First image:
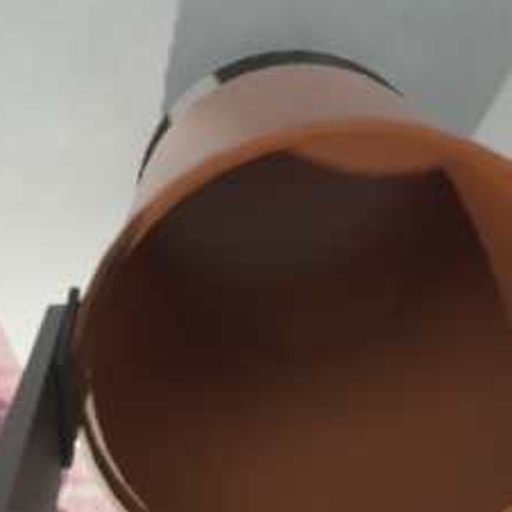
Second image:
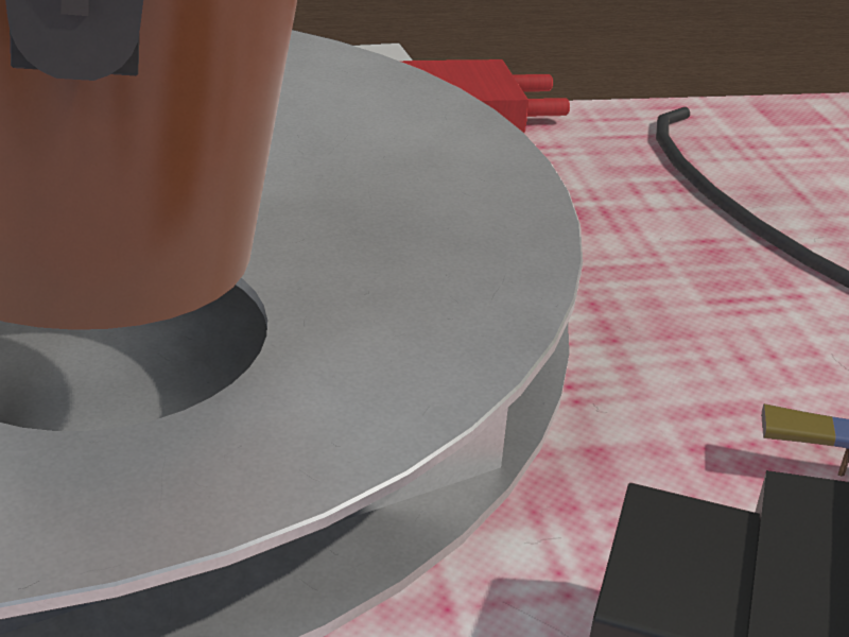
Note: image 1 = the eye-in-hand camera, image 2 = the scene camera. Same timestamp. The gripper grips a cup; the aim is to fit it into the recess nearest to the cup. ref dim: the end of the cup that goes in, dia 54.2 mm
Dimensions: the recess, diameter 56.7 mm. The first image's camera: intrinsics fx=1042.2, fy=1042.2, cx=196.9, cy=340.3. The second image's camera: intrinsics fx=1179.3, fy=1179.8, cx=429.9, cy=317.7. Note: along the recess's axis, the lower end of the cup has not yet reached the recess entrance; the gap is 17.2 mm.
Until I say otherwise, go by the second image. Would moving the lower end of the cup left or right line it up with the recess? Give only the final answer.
Right

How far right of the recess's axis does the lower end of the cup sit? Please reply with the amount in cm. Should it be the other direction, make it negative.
-0.1

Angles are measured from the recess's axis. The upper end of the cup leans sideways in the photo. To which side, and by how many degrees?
Right, 6°

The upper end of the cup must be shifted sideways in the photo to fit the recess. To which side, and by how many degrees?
Left, 6°
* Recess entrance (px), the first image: (288,208)
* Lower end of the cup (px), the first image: (295,225)
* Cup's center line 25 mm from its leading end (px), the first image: (312,286)
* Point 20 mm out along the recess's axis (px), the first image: (298,237)
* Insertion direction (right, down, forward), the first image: [0.00, -0.36, 0.93]
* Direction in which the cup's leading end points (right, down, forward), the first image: [-0.02, -0.45, 0.89]
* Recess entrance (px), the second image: (100,327)
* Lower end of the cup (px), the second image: (81,240)
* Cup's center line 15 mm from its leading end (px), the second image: (82,155)
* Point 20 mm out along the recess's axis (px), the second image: (88,223)
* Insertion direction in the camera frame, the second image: [-0.06, 0.84, 0.54]
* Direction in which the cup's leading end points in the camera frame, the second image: [-0.15, 0.85, 0.50]
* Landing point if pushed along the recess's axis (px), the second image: (92,328)
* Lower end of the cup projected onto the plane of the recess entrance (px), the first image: (287,201)
